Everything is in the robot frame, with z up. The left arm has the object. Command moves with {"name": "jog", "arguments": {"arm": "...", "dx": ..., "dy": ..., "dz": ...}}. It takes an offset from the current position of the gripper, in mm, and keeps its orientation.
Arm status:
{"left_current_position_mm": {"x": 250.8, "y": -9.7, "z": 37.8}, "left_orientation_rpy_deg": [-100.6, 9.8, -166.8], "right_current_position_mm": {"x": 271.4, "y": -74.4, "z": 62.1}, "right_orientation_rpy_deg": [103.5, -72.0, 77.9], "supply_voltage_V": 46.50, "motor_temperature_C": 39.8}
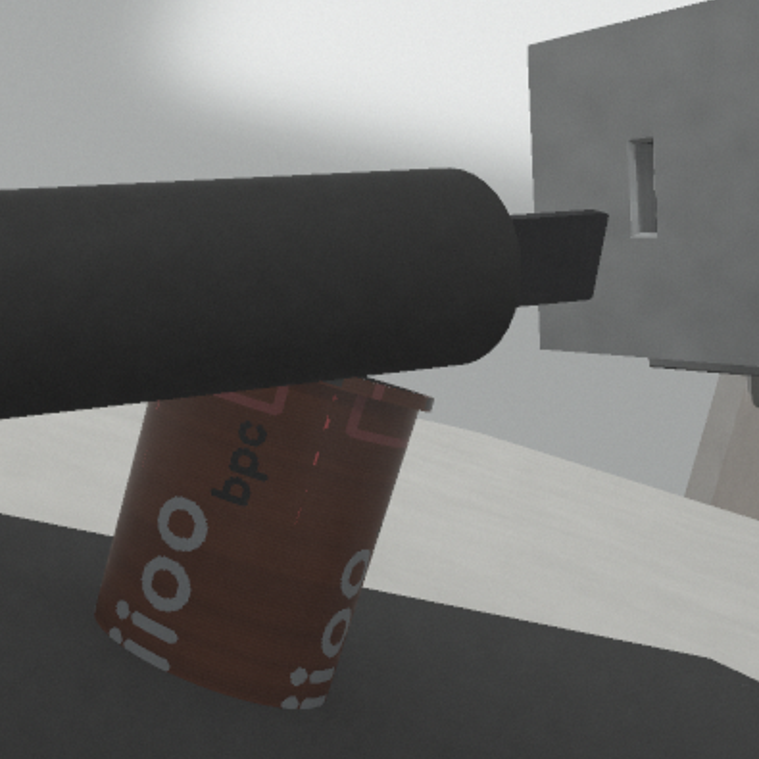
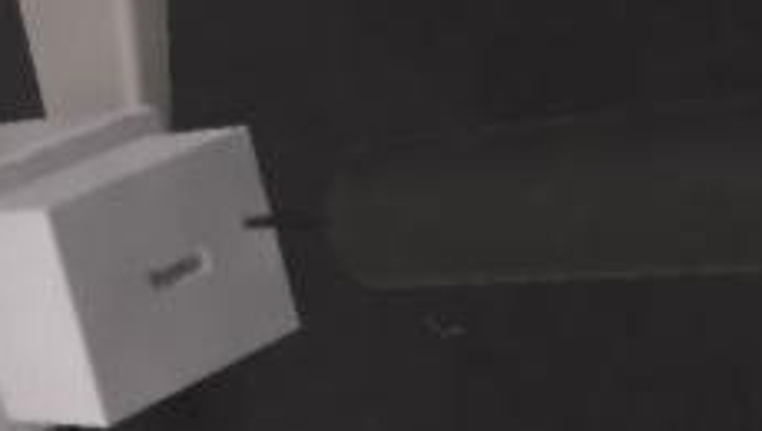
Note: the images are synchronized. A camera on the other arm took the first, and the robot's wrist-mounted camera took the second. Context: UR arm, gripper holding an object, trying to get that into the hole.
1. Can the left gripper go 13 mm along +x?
{"name": "jog", "arguments": {"arm": "left", "dx": 13.0, "dy": 0.0, "dz": 0.0}}
